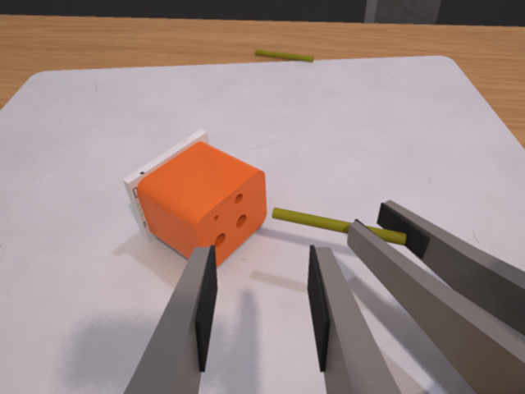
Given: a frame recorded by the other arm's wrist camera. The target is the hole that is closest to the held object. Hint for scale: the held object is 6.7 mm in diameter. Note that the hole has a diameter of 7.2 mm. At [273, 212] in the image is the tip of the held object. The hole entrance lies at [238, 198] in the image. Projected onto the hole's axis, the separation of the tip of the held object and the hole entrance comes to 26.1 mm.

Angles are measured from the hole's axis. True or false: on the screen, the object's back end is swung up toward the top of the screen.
True
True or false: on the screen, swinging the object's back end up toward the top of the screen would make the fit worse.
True
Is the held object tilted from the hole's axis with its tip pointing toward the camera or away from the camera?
toward
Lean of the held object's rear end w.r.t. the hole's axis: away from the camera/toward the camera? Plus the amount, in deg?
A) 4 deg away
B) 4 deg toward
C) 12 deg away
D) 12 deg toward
C
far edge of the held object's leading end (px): [274, 213]
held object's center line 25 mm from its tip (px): [315, 221]
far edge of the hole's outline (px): [241, 200]
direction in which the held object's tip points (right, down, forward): [-0.94, -0.18, 0.27]
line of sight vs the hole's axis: 59 deg
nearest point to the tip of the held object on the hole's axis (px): [271, 217]
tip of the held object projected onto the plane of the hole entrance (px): [240, 194]
